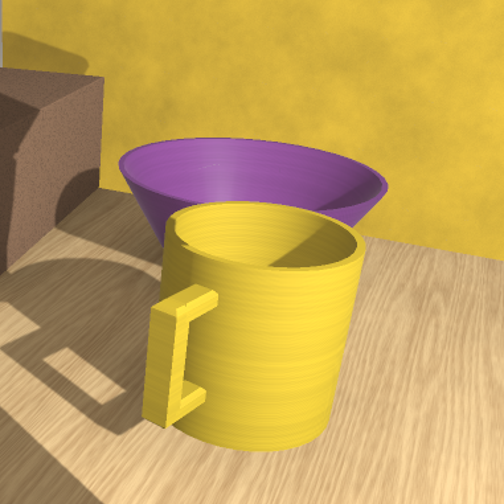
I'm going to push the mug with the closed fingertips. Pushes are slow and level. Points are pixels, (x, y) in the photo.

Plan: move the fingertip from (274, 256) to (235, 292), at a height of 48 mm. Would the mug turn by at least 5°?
Yes
